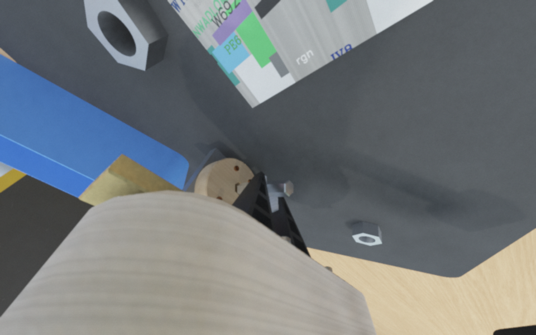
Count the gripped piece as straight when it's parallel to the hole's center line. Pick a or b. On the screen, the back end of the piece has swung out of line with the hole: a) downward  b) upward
a
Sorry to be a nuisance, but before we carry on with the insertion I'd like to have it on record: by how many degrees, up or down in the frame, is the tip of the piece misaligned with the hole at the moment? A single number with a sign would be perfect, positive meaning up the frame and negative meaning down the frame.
+5°
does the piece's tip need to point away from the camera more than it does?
no
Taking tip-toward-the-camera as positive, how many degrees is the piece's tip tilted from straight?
-4 degrees
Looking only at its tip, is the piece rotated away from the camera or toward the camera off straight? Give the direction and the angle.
Away from the camera, 4°
